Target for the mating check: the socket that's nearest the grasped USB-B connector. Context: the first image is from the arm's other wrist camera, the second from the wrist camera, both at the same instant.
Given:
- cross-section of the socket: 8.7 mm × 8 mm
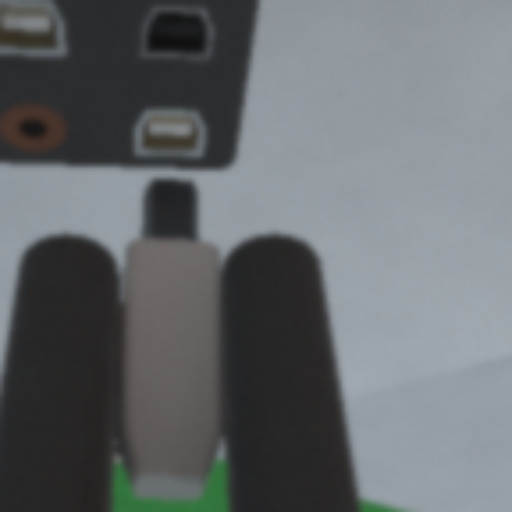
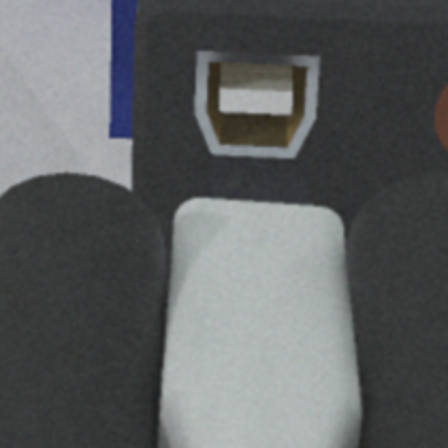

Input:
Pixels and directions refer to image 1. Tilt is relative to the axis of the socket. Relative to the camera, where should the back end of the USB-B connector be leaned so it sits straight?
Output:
Toward the camera
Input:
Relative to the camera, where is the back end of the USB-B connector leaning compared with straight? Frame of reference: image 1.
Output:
Away from the camera
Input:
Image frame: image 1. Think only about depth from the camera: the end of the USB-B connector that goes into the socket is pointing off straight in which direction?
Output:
Toward the camera
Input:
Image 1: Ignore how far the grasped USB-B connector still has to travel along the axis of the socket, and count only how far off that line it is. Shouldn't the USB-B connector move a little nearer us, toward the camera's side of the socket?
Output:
No
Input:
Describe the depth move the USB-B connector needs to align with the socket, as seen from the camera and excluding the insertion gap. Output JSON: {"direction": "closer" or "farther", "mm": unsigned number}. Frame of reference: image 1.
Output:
{"direction": "farther", "mm": 2}
